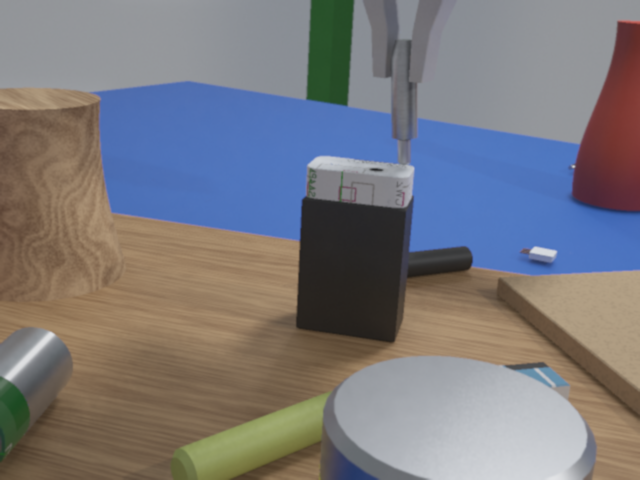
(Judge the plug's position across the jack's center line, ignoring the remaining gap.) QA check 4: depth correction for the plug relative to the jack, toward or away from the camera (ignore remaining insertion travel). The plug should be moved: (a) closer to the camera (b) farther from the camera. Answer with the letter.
a
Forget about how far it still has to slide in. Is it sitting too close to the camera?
No
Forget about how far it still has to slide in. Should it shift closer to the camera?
Yes
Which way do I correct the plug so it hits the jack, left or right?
left
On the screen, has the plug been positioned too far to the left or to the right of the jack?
It has been positioned too far to the right.
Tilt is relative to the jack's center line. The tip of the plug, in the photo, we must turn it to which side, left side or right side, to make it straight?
left
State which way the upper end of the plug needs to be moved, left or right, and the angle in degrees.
Right, 5 degrees
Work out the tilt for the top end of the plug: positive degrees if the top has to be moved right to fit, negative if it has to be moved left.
+5°
